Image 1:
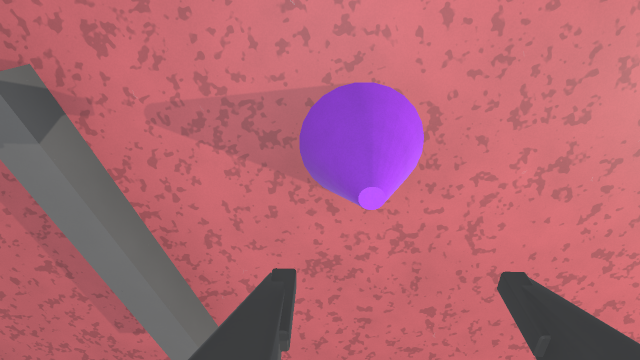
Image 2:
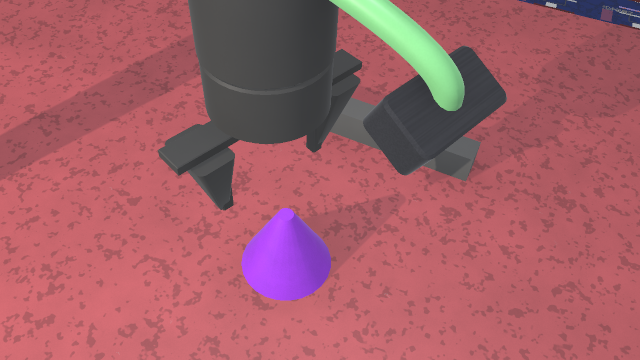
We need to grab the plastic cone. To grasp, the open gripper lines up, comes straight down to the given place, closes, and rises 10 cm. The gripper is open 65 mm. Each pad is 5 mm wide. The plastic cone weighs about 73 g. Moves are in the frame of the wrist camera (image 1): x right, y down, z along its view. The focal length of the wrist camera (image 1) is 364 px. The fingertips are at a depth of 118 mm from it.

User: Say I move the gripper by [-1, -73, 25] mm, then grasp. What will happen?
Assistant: The fingers miss it, and close on air.

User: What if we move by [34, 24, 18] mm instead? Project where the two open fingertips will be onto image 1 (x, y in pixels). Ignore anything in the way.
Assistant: [391, 328] and [567, 332]

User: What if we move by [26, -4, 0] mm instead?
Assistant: [376, 265] and [578, 268]

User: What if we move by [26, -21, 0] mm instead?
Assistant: [376, 214] and [579, 216]

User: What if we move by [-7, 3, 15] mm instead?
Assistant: [279, 274] and [457, 277]

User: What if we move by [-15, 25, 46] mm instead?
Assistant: [270, 305] and [415, 308]
